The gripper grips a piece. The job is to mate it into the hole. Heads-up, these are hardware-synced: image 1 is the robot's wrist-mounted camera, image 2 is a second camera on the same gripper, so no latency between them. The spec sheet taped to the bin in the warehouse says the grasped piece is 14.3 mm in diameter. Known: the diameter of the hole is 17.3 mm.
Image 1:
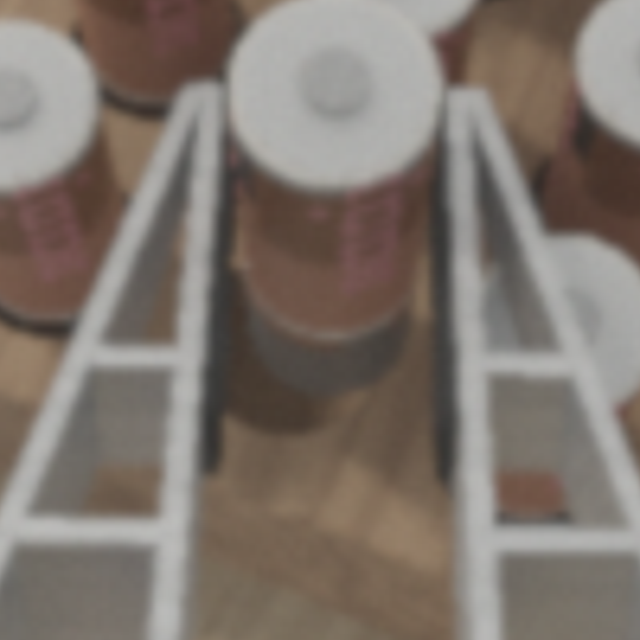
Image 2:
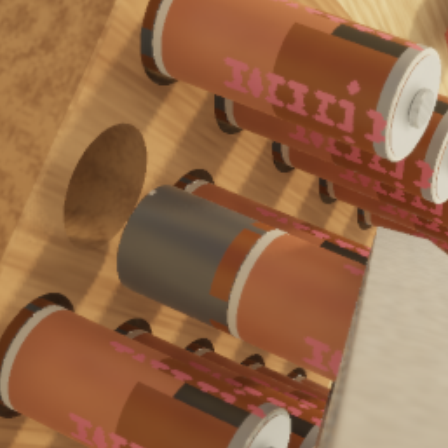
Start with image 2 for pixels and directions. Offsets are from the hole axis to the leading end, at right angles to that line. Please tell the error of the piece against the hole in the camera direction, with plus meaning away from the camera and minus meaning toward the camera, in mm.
+1.5 mm
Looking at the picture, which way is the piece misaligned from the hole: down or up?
Down
